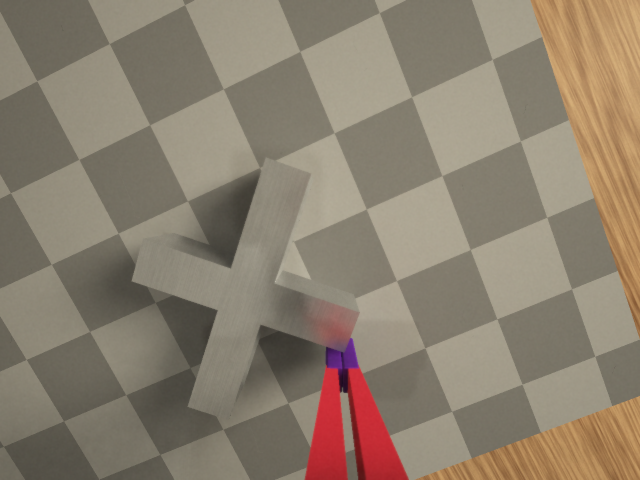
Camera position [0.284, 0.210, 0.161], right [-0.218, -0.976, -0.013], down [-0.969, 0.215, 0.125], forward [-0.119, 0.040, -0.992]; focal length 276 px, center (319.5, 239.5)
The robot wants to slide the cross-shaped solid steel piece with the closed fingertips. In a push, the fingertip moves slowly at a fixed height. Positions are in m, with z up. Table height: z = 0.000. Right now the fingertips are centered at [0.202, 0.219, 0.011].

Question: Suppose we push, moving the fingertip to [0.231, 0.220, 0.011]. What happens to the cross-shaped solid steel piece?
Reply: It slides, and turns counterclockwise by about 20° (seen from above).
